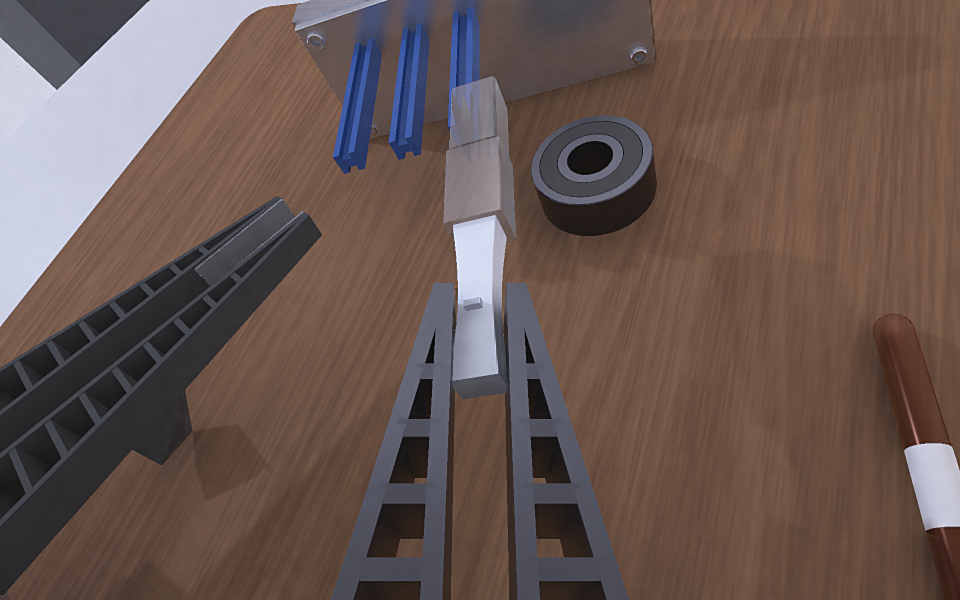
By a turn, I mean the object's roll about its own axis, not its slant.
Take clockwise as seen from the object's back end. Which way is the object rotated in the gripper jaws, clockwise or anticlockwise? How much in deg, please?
20° anticlockwise

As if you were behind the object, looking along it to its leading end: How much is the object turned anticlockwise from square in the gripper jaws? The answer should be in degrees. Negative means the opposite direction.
20

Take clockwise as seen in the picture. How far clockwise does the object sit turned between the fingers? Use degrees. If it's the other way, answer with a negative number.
-20
